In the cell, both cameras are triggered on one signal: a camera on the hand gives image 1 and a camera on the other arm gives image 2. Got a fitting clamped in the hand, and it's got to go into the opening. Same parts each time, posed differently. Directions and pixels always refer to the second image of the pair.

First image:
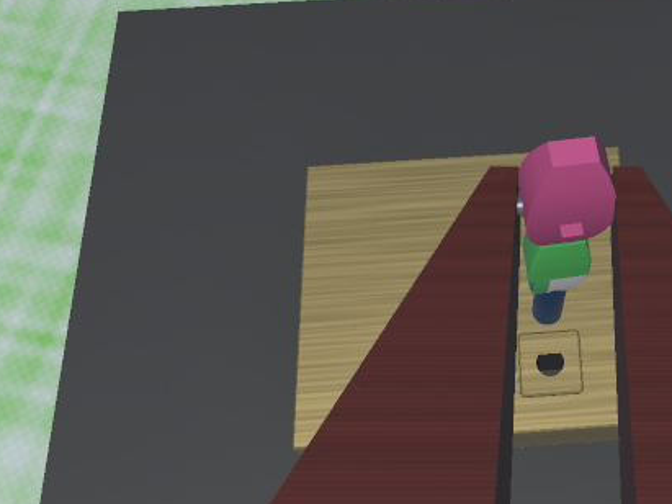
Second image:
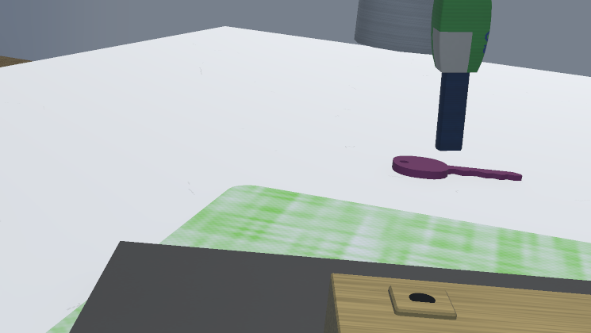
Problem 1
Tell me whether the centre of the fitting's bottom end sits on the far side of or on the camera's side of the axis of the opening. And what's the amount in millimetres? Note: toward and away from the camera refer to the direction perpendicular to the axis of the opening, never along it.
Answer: Camera's side, 1.3 mm

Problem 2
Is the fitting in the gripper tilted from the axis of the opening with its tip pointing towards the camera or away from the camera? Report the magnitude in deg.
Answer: Away, 5.3°

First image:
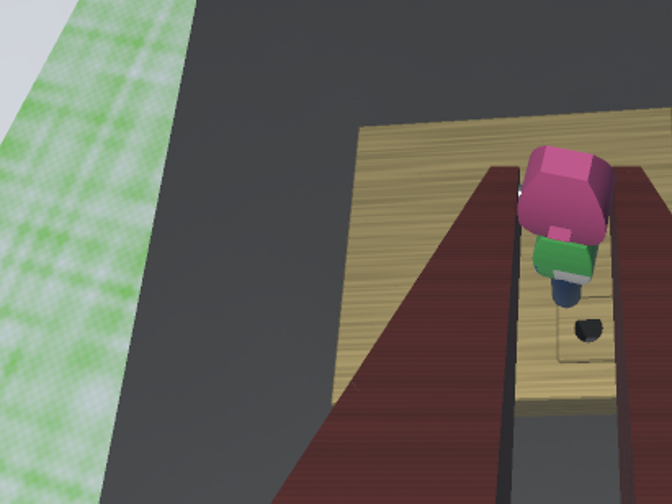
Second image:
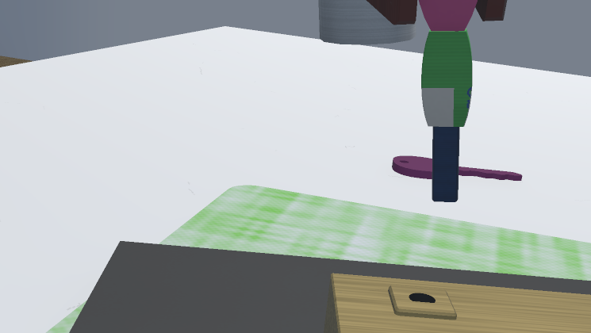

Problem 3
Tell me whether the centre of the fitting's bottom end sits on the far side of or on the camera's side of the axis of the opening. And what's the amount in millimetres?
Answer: Camera's side, 0.4 mm

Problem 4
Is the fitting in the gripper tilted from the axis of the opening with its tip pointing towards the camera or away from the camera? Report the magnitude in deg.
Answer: Away, 2.5°

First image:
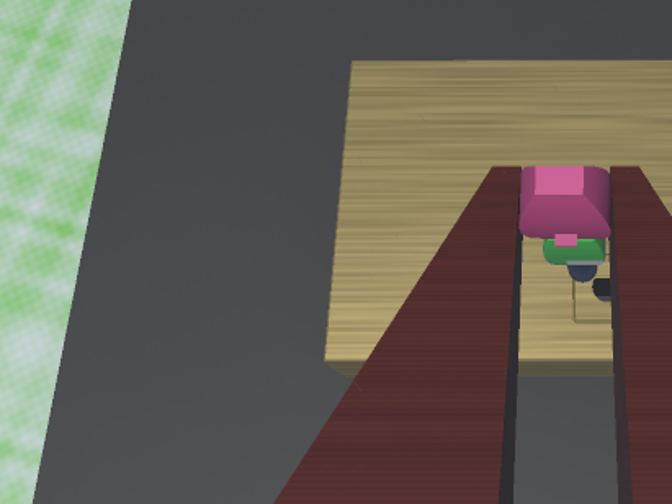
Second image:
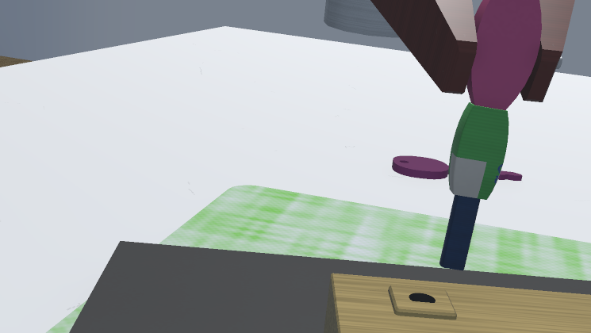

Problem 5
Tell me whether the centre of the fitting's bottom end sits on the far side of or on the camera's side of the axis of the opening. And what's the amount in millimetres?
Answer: Camera's side, 0.2 mm

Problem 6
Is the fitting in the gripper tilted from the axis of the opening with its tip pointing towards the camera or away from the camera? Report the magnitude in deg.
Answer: Towards, 4.2°

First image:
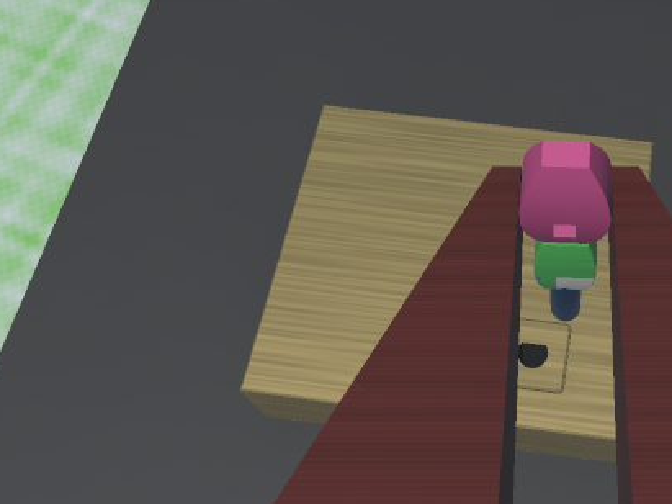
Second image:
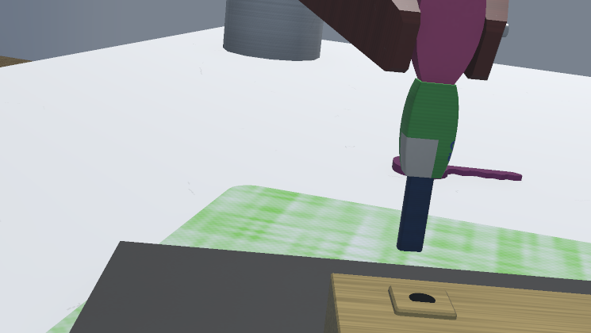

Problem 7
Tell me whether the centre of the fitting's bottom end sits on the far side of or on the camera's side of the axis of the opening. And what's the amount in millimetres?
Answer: Camera's side, 5.2 mm

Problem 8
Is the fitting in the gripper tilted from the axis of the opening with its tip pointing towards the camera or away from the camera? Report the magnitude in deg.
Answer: Towards, 0.5°

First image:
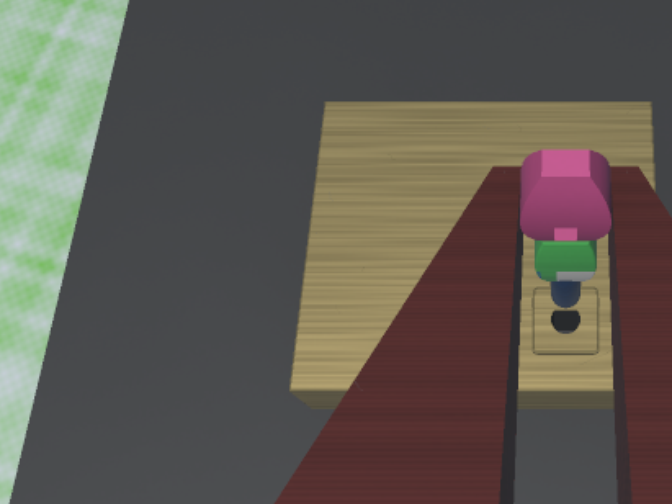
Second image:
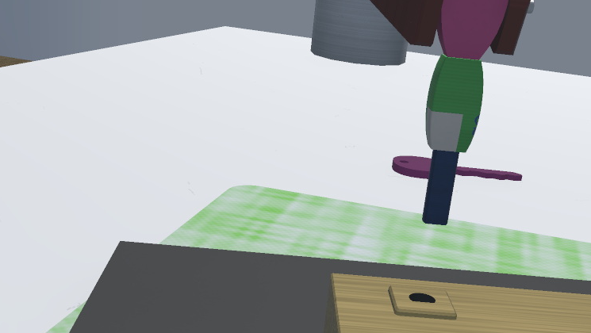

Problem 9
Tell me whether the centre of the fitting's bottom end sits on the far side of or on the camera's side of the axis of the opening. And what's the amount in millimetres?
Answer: 0.0 mm

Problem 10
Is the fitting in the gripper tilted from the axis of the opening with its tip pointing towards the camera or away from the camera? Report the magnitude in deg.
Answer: 0.0°
